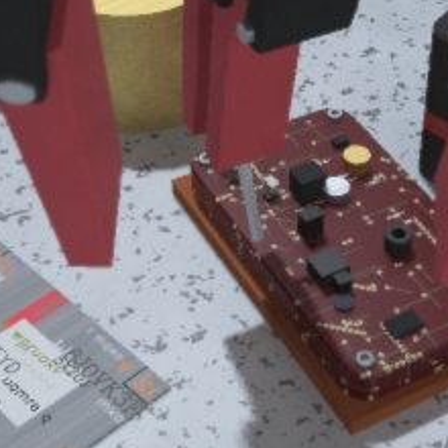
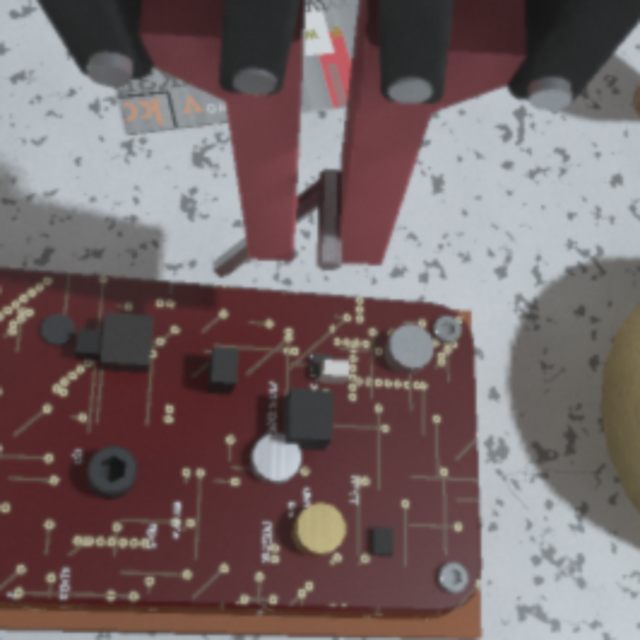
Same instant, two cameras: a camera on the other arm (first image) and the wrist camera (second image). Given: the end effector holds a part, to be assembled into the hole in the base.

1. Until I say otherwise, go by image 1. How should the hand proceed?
Swing the part's upper end 11° right and 16° closer to the camera, pivoting on its leading end. Move the part 36.7 mm right and 5.8 mm farther from the camera. Then slide it straight in.
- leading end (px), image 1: [258, 238]
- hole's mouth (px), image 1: [398, 233]
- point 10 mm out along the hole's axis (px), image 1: [401, 205]
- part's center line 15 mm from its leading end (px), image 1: [248, 187]
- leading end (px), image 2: [220, 268]
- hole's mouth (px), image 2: [113, 468]
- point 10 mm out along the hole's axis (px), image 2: [115, 453]
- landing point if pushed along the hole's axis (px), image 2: [219, 272]
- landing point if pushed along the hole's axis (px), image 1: [258, 243]
